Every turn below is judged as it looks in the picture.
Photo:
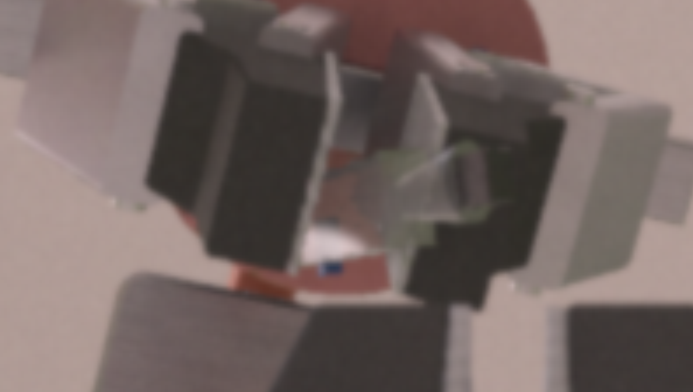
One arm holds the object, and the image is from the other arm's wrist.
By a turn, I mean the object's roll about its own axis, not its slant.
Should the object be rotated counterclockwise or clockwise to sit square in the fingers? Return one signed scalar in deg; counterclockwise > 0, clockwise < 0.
-18

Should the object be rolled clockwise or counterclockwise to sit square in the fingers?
clockwise
